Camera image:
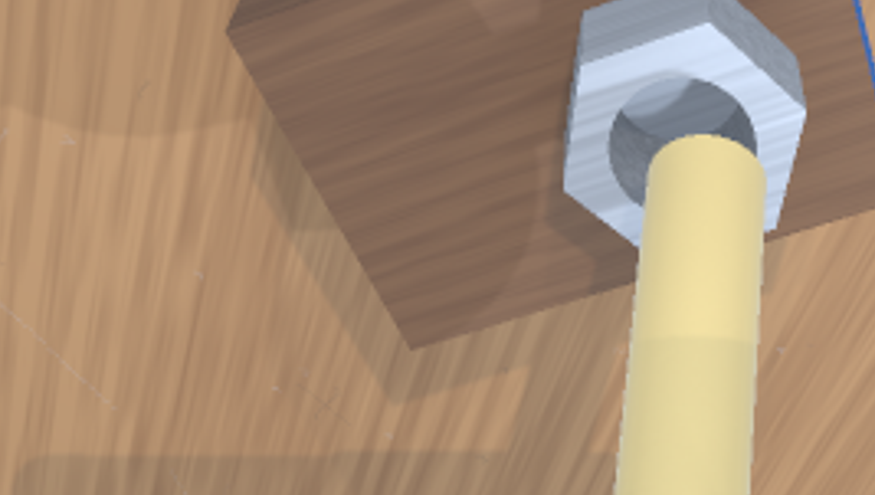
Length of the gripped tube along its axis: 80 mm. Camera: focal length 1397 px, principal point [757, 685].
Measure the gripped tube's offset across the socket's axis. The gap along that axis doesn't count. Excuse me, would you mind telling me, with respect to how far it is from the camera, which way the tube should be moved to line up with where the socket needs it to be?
Farther from the camera
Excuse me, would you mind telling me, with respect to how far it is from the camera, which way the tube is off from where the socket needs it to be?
Too near the camera
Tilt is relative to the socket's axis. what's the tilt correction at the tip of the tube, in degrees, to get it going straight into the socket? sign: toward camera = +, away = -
-16°
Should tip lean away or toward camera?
away
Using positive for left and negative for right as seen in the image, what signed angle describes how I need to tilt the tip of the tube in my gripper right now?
7°
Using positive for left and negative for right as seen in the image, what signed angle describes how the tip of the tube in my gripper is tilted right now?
-7°
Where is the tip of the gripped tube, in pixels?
[707, 181]
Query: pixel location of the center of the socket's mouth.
[682, 151]
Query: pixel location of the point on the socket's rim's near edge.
[677, 77]
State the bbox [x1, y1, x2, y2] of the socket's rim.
[608, 77, 756, 218]
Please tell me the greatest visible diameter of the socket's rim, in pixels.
148 px
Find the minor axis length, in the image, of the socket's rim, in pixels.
141 px
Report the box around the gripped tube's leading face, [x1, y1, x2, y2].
[647, 134, 766, 225]
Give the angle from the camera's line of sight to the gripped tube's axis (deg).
45°
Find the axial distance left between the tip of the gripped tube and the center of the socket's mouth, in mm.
9.2 mm
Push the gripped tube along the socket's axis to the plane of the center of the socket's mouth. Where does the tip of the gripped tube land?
[703, 141]
